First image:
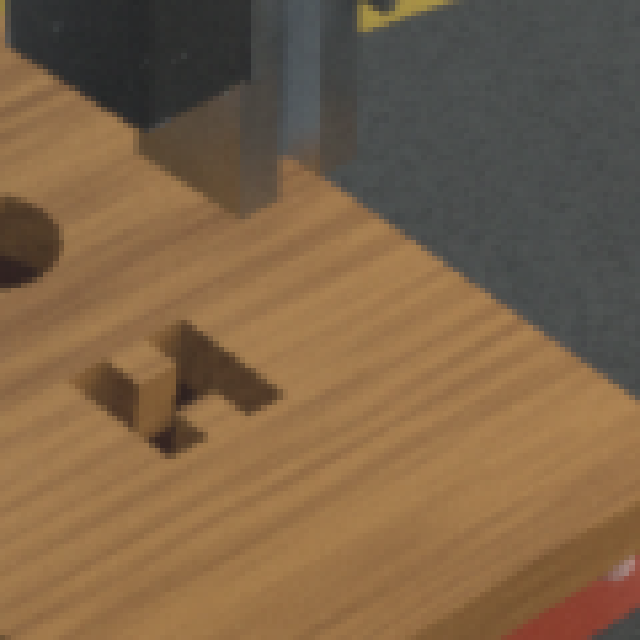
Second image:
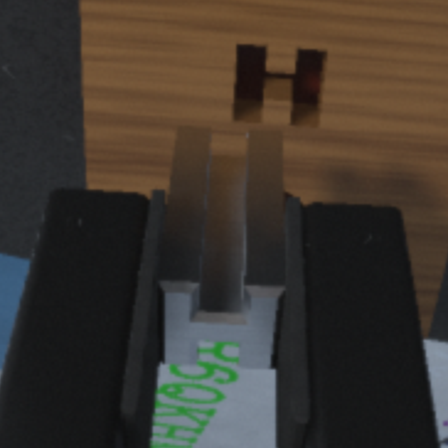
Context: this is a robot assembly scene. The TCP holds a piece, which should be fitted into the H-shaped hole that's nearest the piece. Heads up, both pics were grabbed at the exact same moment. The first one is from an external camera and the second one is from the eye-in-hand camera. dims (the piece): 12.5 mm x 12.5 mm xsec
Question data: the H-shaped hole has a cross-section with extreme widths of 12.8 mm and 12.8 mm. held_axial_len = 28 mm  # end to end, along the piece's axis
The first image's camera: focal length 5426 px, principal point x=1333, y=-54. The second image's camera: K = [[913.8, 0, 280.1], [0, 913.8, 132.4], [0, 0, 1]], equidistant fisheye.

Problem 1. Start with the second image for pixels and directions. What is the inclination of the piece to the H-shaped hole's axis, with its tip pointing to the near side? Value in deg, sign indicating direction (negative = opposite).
+4

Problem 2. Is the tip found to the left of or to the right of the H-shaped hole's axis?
left

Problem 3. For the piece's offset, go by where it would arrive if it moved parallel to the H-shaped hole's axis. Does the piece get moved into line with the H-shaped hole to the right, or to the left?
right

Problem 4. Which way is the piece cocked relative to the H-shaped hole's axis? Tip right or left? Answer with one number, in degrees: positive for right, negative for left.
-2

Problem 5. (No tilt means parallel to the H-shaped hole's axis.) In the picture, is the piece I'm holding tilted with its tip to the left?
Yes

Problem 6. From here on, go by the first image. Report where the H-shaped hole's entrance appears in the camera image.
x=176, y=387

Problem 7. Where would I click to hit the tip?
x=246, y=162

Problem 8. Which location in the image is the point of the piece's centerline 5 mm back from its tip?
x=246, y=112

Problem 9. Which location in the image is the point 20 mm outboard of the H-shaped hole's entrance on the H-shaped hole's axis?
x=191, y=198

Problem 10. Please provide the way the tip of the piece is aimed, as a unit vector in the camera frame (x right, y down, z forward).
[-0.11, 0.83, 0.55]

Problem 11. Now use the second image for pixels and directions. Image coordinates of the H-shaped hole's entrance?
x=278, y=86

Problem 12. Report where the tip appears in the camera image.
x=227, y=165

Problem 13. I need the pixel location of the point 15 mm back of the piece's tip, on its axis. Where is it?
x=223, y=248

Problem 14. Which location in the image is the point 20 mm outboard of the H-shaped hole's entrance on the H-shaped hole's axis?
x=276, y=165

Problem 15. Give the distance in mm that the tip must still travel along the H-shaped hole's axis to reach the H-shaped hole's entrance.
20.8 mm

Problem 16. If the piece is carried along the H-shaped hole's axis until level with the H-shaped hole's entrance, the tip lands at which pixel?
x=237, y=84

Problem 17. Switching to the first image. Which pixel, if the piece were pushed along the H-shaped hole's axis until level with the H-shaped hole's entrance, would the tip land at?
x=230, y=357
